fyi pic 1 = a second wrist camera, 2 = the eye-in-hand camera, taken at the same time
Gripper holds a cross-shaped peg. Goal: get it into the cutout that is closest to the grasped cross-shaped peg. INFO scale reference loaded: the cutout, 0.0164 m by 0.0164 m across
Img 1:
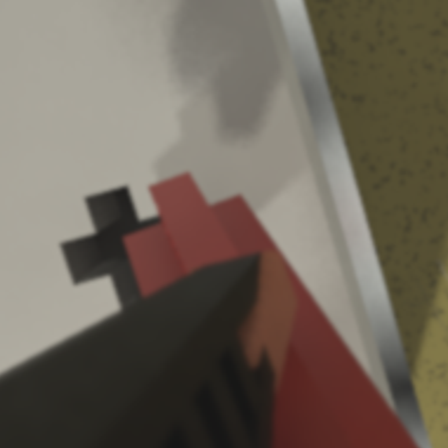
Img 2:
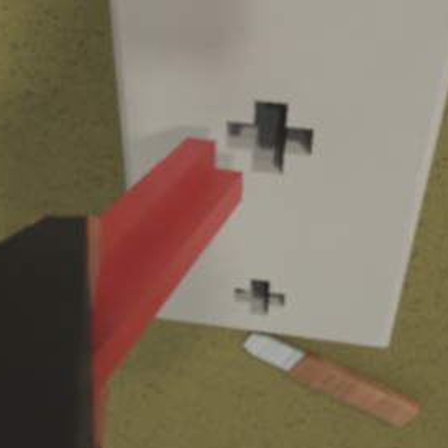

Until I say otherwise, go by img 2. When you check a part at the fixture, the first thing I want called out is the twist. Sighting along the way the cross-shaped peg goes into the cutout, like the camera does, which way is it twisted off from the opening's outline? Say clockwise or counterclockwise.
counterclockwise
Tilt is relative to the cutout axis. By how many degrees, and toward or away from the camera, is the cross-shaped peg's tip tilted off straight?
14 degrees, away from the camera.
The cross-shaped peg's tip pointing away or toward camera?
away
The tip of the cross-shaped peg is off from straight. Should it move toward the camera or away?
toward
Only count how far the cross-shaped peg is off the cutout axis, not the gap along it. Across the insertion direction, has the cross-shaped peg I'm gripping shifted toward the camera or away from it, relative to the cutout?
It has shifted away from the camera.
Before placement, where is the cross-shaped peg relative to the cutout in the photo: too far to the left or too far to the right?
It's too far to the left.
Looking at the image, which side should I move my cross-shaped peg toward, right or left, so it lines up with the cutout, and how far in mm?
Right, 10.3 mm
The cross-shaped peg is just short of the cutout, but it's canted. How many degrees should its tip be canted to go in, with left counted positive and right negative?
+12°
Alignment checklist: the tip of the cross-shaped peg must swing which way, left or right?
left
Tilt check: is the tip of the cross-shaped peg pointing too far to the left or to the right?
right
